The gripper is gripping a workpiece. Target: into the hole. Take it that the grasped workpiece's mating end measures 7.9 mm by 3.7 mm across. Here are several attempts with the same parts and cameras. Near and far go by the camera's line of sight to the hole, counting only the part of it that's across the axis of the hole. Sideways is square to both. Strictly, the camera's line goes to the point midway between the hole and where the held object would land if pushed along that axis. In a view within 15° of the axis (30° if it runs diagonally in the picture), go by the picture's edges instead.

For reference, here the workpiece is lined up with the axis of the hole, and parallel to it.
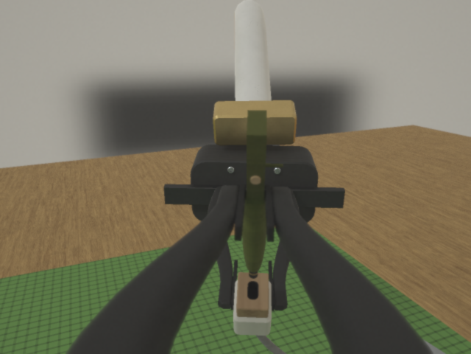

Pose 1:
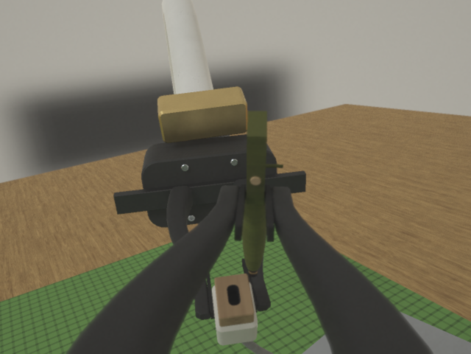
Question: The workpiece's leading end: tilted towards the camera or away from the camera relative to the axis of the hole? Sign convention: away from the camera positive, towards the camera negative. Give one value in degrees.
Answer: 0
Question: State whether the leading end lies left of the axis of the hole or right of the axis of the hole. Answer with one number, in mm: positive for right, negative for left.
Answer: 8.1
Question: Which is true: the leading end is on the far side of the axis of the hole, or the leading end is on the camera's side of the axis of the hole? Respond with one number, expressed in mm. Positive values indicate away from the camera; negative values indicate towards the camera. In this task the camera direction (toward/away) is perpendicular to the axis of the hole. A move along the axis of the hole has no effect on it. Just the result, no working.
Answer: 10.9
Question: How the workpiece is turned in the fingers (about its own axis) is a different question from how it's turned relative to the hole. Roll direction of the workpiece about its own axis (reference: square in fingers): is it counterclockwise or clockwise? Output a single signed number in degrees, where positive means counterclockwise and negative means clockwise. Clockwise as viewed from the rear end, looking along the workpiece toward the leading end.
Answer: 0
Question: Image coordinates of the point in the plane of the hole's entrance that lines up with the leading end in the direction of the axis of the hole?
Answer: [253, 271]

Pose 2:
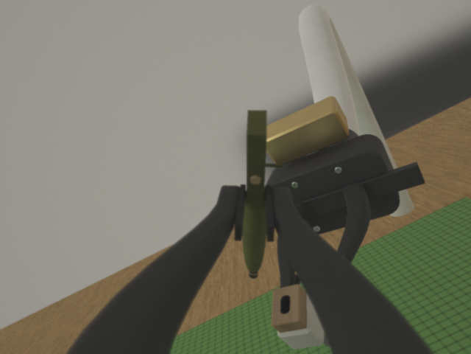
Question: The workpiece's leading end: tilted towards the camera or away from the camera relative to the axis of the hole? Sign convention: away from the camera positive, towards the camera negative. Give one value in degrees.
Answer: 23
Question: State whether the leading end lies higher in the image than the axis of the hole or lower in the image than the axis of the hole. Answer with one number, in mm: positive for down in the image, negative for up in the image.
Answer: -0.3
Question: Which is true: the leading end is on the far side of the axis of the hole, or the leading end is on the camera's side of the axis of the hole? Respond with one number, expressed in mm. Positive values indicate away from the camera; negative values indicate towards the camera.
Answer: 1.3
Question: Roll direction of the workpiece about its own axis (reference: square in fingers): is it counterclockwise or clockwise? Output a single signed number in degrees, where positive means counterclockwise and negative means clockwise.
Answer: 0
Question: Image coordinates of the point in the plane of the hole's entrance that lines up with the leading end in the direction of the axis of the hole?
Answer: [284, 302]

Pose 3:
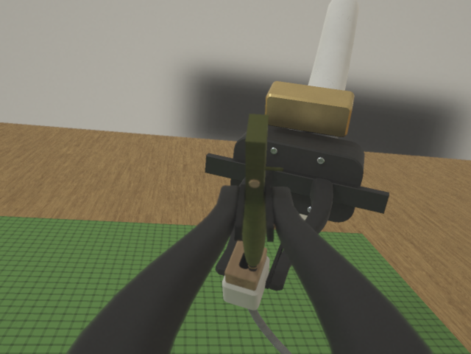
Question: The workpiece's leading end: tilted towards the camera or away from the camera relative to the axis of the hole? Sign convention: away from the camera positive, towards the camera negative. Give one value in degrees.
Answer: 4
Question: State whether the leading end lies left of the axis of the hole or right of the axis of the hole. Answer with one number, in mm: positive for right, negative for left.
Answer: 3.0
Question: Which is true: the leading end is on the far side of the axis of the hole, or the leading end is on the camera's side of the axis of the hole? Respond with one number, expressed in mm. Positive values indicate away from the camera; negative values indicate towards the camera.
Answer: -4.0
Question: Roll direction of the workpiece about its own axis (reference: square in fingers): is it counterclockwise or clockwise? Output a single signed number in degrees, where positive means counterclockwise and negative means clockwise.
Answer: -4
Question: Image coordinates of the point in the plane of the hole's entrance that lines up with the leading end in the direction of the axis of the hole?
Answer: [253, 268]

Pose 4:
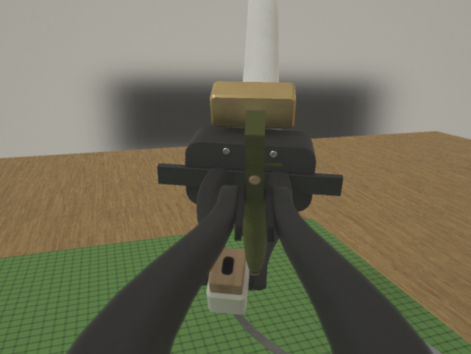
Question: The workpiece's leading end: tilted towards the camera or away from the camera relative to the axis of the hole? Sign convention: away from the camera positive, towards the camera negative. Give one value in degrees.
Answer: 0
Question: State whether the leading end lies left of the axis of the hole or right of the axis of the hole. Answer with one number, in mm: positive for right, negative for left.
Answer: 11.5
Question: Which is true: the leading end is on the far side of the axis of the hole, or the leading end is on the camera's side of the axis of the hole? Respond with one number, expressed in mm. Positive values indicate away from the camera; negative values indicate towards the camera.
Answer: -3.7
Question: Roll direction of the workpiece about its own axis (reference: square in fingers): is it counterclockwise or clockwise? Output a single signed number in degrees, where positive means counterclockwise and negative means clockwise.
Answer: 0
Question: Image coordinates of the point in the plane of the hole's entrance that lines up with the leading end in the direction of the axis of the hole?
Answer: [255, 272]

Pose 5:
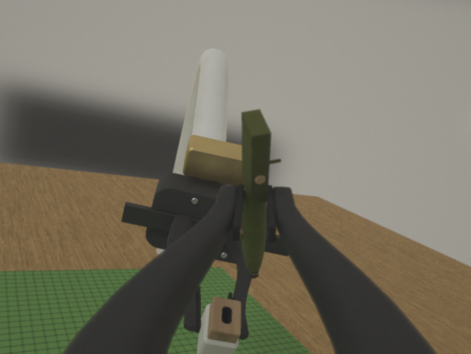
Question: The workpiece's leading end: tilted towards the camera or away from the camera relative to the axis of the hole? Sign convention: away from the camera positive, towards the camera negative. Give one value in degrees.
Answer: 13
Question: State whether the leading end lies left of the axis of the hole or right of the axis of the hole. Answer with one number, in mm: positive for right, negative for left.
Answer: 1.9
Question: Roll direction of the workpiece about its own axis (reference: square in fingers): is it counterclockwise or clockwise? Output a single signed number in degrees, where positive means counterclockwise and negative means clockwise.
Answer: 17
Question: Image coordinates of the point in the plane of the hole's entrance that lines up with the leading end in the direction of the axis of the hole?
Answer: [230, 316]
